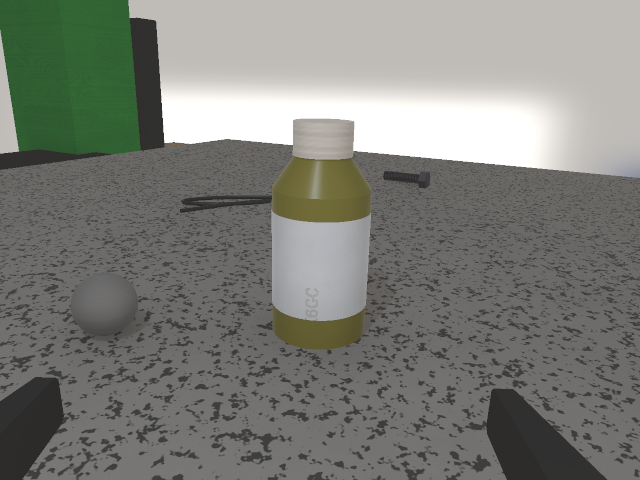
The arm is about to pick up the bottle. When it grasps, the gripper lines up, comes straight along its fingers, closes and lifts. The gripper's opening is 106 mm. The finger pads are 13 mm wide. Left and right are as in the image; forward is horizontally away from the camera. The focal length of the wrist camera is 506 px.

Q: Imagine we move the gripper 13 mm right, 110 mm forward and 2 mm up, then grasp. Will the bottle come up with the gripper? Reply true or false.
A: false

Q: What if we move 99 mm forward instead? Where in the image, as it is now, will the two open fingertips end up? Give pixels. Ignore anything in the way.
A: [172, 261] and [416, 267]

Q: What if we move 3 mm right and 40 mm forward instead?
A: [129, 324] and [457, 332]

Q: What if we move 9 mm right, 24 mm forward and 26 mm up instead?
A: [123, 266] and [503, 276]
